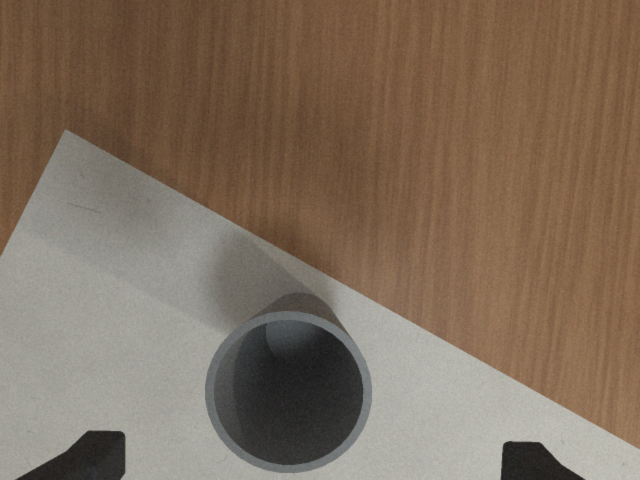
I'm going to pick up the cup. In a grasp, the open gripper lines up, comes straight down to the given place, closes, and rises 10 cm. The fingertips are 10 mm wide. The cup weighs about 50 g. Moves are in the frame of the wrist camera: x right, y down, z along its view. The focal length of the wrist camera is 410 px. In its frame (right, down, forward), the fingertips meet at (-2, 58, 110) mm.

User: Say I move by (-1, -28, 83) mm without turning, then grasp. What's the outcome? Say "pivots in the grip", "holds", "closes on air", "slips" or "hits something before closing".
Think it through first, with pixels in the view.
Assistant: Open fingertips: (208, 302) and (421, 307)
Their height above the table: 52 mm
Way in: clear.
The fingers overlap it by 32 mm from their tips.
They meet a corner or a slope.
That's too steep for friction to hold.
Answer: slips

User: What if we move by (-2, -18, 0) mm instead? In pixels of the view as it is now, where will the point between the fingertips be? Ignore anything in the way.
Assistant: (305, 389)

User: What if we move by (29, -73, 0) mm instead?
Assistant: (424, 182)

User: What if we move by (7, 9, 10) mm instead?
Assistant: (338, 470)
